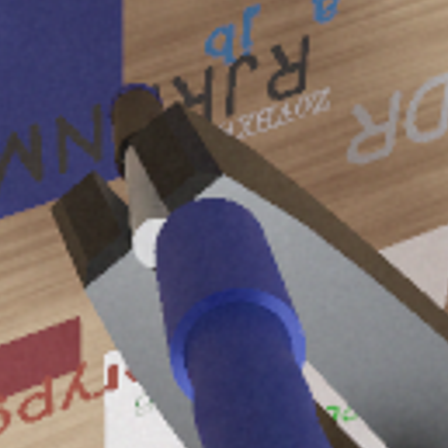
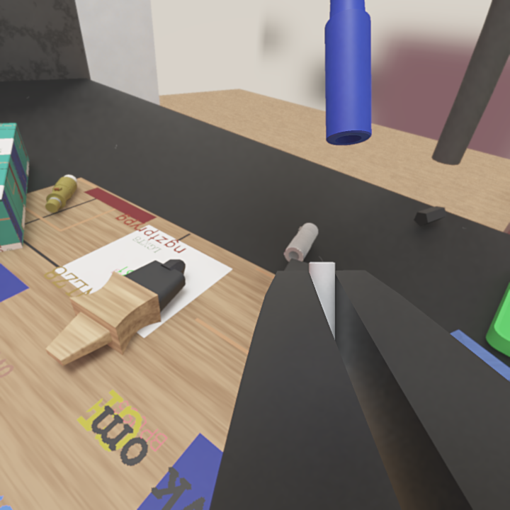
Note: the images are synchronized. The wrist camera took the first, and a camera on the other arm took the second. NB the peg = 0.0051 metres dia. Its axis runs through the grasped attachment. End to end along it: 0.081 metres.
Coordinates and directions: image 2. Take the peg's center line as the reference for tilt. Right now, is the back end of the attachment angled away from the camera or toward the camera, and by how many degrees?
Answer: Toward the camera, 2 degrees

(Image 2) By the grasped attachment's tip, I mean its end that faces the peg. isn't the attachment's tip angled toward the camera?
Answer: no

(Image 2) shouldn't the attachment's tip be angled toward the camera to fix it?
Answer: yes

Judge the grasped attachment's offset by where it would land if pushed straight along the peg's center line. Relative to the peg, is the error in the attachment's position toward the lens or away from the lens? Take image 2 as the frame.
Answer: Away from the lens

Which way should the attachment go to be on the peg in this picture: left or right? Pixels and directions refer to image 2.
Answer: left

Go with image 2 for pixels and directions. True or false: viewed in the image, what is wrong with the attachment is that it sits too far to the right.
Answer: True
